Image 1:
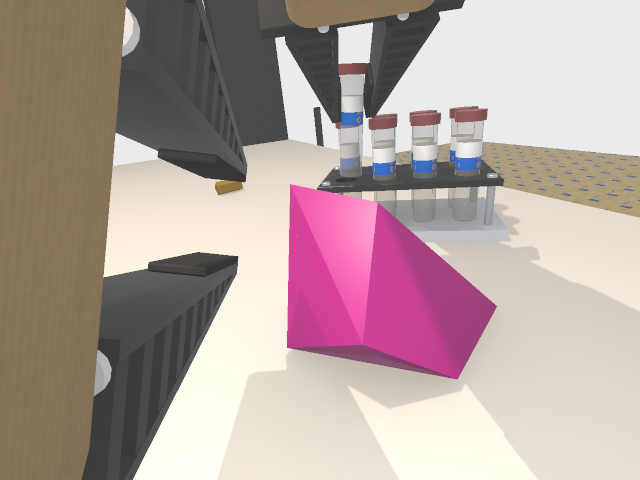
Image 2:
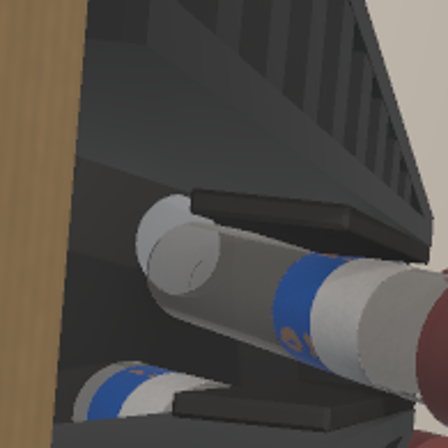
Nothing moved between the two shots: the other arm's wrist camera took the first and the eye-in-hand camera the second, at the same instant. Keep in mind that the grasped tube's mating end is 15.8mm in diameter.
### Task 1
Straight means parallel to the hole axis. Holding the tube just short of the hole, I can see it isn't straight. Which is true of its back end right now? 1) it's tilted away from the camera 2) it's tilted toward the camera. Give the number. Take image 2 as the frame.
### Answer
2
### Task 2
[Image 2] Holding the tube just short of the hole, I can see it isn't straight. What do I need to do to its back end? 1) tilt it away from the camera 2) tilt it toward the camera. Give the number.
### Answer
1
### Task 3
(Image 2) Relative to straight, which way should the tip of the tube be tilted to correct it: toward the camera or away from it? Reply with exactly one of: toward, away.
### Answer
toward
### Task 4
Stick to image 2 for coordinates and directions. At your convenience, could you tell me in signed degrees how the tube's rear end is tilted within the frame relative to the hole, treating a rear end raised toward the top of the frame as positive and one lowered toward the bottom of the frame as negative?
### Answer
-4°
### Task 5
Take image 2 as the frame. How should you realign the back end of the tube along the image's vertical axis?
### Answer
Tilt it up
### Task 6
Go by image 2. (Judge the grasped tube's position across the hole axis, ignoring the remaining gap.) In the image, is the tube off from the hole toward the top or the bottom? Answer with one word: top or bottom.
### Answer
bottom
